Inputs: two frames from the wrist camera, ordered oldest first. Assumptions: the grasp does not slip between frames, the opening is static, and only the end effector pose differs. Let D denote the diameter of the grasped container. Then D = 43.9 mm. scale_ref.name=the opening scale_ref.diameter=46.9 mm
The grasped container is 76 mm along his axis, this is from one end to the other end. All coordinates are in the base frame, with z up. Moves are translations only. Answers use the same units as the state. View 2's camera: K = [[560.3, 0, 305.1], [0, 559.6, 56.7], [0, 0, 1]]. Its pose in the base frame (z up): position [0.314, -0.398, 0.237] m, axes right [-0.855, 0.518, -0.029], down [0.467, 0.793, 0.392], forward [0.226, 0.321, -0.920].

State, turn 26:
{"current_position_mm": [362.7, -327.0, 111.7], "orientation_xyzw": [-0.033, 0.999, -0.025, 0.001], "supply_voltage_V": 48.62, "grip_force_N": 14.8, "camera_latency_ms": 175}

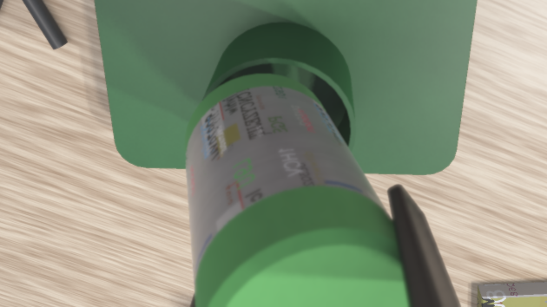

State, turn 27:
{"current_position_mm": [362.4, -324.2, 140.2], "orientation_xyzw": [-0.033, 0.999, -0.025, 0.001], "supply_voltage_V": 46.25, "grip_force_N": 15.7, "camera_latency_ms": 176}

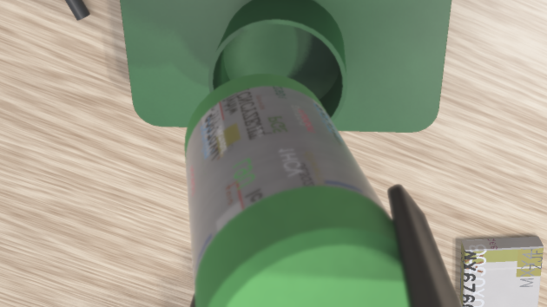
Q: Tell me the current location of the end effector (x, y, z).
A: [362.4, -324.2, 140.2]
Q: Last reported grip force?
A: 15.7 N
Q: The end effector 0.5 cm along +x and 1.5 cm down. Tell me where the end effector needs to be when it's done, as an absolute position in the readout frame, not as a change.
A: [367.4, -324.2, 125.2]
